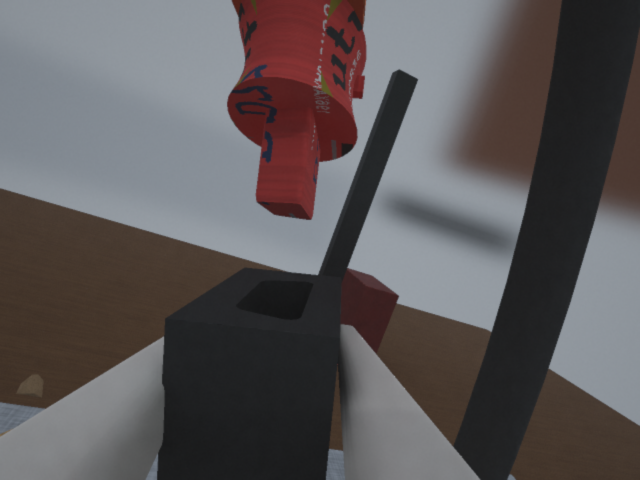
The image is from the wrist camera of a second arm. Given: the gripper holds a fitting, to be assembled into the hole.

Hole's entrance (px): (279, 294)
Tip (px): (286, 211)
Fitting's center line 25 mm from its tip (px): (297, 116)
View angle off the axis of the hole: 75°
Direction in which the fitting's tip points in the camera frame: [-0.11, 0.99, -0.06]
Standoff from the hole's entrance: 20.0 mm
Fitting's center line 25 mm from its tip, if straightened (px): (294, 111)
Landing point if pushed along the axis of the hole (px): (280, 287)
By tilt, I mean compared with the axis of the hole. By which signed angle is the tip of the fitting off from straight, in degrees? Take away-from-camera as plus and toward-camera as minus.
-9°
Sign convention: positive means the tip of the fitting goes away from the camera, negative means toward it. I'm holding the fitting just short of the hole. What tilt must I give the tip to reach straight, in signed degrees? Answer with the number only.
9
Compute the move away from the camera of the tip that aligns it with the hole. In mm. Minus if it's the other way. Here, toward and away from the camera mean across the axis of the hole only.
-8.1
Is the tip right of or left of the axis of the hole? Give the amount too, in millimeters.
Right, 0.1 mm
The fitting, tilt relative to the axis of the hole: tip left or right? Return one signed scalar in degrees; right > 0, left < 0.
-2
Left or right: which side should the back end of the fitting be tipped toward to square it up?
Left
